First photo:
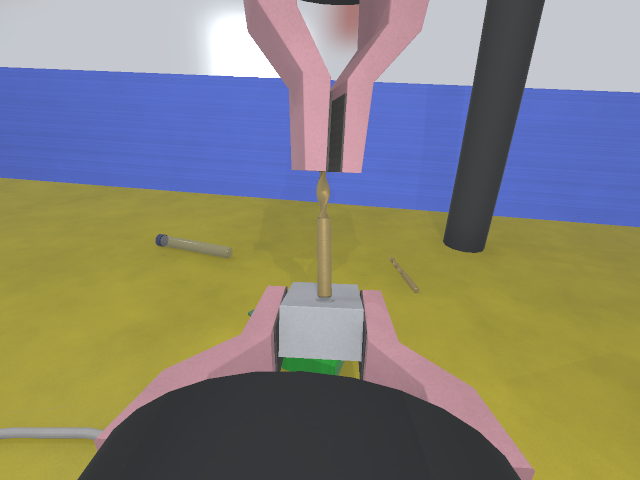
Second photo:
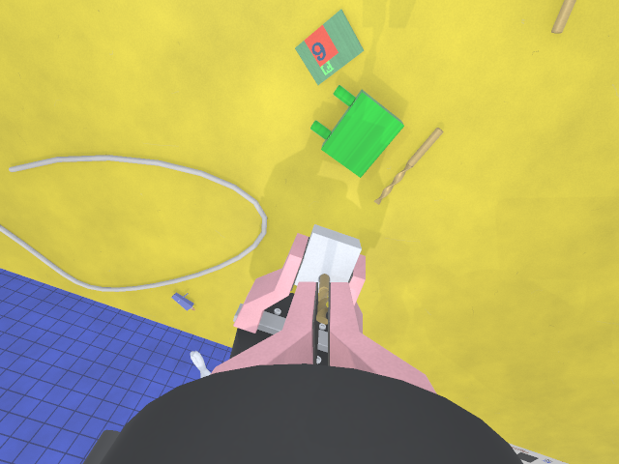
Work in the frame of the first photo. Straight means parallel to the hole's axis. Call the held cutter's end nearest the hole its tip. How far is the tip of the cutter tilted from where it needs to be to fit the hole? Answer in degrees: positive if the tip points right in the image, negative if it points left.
+2.8°
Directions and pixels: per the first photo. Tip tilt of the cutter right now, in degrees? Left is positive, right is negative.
-2.8°
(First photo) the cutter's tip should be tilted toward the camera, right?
no
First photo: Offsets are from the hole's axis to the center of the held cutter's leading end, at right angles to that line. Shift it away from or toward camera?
Toward
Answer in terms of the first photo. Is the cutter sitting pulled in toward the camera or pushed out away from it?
Pushed out away from the camera, 1.3 mm.
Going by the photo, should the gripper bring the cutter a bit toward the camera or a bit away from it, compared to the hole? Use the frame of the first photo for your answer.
A bit toward the camera, 1.3 mm.
